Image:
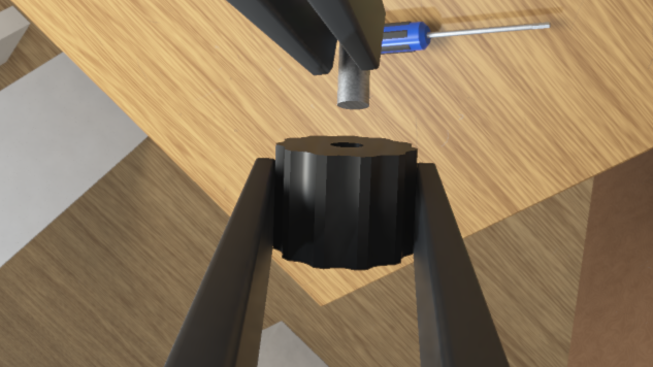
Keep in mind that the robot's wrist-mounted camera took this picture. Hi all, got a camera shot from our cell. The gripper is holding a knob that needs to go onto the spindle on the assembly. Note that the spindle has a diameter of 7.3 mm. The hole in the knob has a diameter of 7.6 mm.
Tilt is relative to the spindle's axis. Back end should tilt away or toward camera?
toward

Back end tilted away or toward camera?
away

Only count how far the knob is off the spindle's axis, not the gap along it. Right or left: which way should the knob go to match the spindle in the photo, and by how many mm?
Right, 1.1 mm
